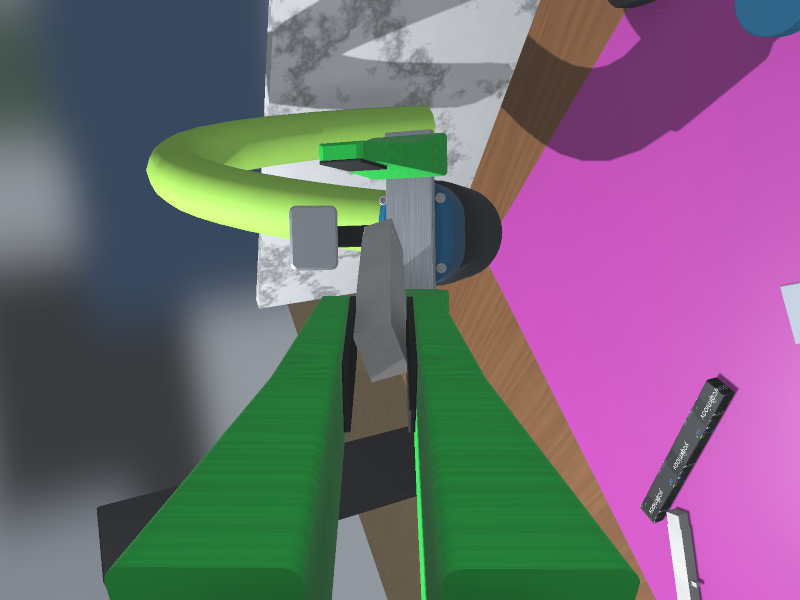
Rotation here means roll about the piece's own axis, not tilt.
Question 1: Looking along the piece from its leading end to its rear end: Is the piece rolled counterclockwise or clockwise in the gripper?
clockwise

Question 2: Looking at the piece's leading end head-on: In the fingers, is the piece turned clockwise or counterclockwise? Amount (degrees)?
clockwise, 19.4°

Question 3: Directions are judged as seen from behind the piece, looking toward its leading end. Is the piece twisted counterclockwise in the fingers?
yes
